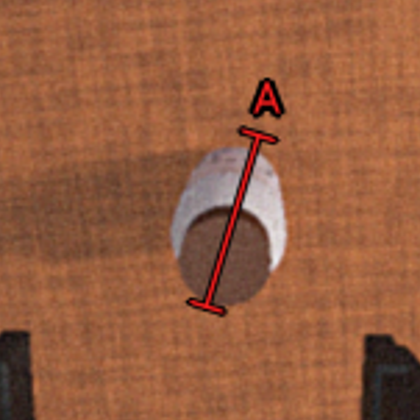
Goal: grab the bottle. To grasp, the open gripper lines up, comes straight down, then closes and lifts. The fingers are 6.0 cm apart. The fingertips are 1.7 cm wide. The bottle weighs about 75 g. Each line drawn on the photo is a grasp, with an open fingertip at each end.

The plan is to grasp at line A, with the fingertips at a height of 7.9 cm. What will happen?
It's held firmly, and lifts cleanly.
